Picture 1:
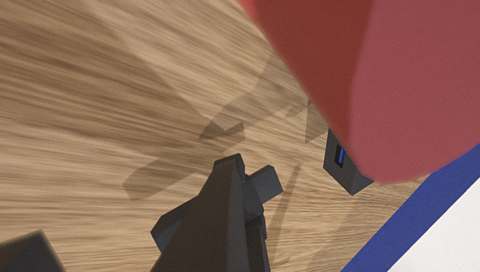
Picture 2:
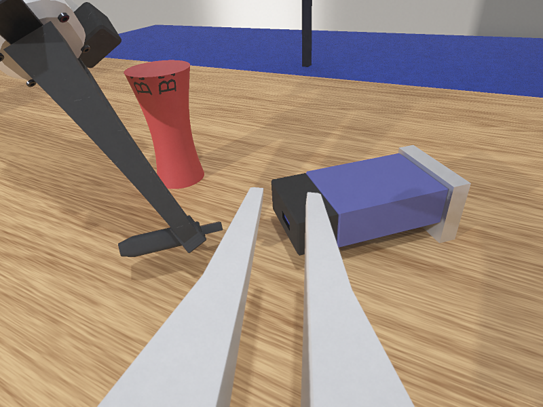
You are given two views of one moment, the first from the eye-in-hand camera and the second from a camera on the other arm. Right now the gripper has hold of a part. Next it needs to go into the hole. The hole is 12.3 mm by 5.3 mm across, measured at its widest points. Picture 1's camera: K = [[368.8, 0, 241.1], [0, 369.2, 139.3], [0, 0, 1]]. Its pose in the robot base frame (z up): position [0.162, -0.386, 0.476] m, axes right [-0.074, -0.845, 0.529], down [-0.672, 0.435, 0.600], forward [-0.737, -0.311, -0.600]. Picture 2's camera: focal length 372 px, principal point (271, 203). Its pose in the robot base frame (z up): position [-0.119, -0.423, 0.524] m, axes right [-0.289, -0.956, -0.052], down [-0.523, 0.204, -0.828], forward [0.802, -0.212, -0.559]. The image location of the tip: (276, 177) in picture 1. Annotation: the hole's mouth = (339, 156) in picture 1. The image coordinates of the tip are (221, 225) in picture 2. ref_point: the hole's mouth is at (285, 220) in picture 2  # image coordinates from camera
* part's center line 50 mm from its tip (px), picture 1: (162, 244)
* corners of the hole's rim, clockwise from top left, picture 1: (337, 143), (345, 151), (342, 169), (334, 161)
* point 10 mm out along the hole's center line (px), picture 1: (322, 166)
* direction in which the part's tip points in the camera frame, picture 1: [0.84, -0.45, 0.29]
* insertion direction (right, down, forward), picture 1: [0.85, -0.43, 0.31]
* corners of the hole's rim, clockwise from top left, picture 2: (282, 210), (289, 223), (289, 231), (282, 218)
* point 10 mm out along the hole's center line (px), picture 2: (267, 224)
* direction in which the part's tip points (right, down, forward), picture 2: [0.95, -0.22, 0.23]
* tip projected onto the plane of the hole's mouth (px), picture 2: (280, 212)
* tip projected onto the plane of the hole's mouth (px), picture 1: (340, 140)
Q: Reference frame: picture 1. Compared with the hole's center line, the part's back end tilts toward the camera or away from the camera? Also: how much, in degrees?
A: away, 1.3°
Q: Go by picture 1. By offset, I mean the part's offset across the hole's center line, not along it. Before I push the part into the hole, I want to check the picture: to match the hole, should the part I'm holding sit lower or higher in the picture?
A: lower
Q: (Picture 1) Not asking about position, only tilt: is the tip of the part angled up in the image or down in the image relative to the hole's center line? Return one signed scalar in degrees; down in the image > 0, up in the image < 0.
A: -0.6
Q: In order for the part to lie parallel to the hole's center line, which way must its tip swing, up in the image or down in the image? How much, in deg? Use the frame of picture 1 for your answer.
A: down, 0.6°
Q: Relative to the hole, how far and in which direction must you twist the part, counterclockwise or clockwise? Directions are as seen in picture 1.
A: Twist it 33.4° clockwise.
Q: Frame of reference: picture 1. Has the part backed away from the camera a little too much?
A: No
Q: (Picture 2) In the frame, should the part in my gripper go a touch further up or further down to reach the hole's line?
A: down
